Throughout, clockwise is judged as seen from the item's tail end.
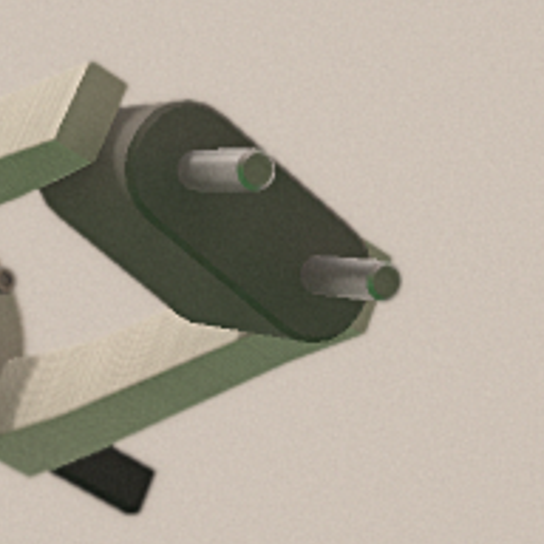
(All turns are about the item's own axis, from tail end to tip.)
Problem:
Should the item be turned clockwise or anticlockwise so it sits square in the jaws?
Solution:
Clockwise
